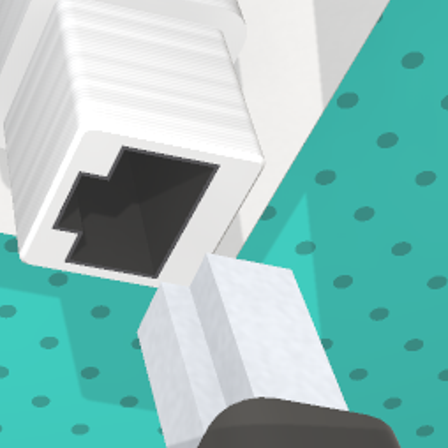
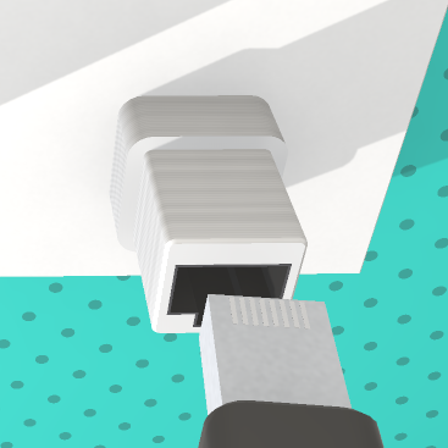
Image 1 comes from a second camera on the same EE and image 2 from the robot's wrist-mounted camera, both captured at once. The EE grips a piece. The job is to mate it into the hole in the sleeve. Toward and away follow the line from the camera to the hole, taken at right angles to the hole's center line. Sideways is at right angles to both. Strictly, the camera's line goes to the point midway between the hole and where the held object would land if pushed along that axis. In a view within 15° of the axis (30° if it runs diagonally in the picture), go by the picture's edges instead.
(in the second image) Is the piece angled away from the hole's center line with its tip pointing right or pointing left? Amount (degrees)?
5.8 degrees right
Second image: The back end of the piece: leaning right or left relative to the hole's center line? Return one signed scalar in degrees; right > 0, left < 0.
-5.8
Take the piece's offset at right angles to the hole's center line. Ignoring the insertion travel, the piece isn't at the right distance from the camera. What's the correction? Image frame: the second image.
Move it farther from the camera.
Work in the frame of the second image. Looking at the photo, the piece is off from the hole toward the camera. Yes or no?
Yes
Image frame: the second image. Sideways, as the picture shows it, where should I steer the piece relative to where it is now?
Further left
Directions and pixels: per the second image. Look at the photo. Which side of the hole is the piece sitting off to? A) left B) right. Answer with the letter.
B
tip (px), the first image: x=218, y=317
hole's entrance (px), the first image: x=140, y=214
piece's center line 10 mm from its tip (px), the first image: x=252, y=422
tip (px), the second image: x=259, y=318
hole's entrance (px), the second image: x=228, y=289
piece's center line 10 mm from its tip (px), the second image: x=274, y=398
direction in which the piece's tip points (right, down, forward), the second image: [0.08, -0.60, 0.80]
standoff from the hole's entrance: 9 mm
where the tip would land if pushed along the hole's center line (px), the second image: x=240, y=258
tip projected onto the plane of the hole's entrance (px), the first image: x=195, y=231
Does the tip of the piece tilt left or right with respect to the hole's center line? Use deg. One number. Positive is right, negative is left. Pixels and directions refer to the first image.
-2.5
